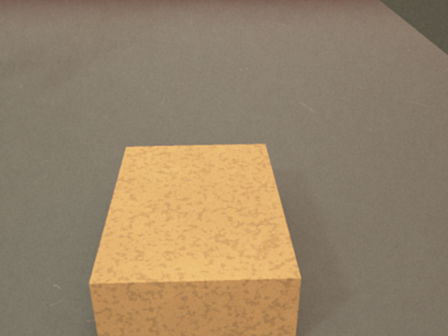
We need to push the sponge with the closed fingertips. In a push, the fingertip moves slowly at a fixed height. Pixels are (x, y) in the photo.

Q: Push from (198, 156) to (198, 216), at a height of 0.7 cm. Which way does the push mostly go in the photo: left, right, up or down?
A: down

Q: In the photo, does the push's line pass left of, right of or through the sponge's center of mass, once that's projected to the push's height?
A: Through it

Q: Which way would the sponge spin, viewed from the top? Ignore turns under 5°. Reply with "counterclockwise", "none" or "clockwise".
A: none
